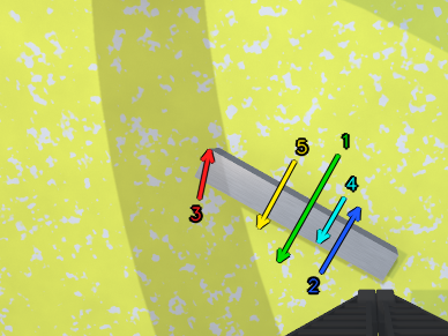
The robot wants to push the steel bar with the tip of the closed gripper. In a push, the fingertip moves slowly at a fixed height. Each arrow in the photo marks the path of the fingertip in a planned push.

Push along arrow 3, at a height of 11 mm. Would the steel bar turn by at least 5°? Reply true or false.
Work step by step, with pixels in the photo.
The push goes from [199, 198] to [209, 151].
In the photo, it goes mostly up.
The center of mass is at [300, 213].
The push's line passes left of the center of mass.
Pushing up, left of the center of mass, turns it clockwise.
Answer: true
